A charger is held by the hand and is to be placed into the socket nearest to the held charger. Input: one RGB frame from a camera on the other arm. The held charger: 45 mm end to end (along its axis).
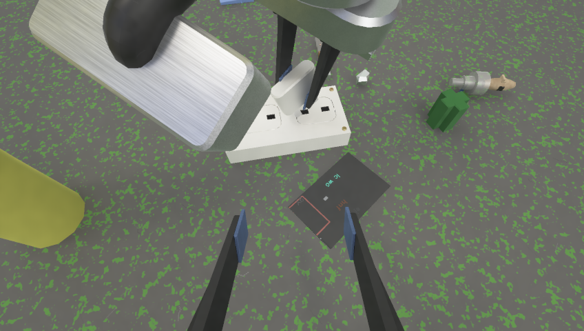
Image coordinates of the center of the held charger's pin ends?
[306, 108]
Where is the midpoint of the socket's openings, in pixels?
[314, 110]
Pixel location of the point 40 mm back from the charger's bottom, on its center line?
[293, 81]
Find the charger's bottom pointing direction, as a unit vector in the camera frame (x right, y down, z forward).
[0.33, 0.39, 0.86]
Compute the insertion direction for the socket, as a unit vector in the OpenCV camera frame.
[0.00, 0.48, 0.88]
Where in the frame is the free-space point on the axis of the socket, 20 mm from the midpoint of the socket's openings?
[315, 96]
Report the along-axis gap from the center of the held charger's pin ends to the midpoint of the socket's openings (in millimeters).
6.8 mm
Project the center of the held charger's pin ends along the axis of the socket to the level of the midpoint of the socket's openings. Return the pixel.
[306, 112]
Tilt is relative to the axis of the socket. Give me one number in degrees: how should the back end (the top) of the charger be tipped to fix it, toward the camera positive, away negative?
-5°
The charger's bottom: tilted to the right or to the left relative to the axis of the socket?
right
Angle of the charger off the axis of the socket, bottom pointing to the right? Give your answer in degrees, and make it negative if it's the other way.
18
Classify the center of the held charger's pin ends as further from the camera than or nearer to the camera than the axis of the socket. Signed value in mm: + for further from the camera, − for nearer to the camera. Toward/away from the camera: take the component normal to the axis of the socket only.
-3.3
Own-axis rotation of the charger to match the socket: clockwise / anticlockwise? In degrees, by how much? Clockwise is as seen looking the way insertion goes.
clockwise, 27°
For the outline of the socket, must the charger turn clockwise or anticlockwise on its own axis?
clockwise
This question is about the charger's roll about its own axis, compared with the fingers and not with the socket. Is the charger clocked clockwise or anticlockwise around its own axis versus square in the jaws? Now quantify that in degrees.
clockwise, 17°
